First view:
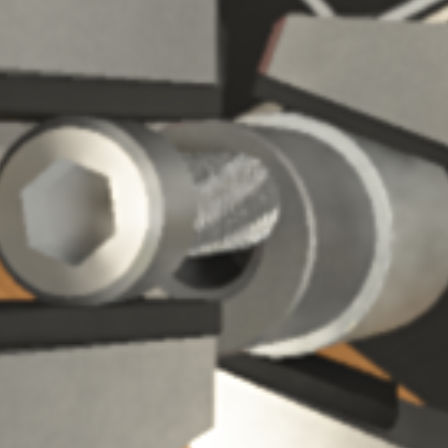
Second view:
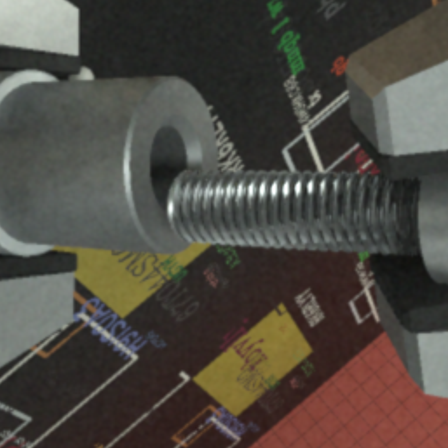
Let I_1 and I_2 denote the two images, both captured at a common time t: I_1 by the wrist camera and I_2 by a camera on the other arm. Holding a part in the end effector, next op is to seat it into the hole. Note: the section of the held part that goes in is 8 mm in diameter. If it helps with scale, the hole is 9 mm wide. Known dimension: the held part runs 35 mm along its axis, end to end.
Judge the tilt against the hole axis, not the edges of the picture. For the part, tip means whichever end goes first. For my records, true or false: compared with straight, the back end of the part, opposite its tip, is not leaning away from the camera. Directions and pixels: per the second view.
True
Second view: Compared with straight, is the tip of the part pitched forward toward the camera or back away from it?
The tip is pitched back away from the camera.
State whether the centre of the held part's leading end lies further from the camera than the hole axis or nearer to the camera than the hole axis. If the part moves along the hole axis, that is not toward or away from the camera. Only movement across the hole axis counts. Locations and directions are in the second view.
nearer
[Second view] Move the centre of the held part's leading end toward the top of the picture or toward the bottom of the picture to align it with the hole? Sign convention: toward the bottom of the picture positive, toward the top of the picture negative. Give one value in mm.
-4.5
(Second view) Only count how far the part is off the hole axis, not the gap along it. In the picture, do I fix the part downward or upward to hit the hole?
Fix it upward in the picture.
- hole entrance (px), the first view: (200, 238)
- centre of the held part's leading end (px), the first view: (236, 200)
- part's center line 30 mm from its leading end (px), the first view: (99, 209)
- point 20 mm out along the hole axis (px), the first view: (107, 243)
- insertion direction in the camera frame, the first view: [0.28, 0.07, 0.96]
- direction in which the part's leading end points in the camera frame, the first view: [0.26, 0.05, 0.96]
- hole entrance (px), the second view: (177, 164)
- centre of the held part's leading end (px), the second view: (185, 206)
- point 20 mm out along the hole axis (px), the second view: (345, 167)
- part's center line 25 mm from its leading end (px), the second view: (411, 214)
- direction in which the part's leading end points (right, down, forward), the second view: [-0.82, 0.04, 0.58]
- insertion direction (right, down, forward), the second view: [-0.83, 0.03, 0.55]
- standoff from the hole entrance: 2.9 mm
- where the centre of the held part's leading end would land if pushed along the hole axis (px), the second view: (163, 205)
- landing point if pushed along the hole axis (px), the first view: (247, 200)
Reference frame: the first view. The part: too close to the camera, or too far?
Too close
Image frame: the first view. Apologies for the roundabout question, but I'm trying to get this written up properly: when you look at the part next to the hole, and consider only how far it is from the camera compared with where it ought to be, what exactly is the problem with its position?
It's too close to the camera
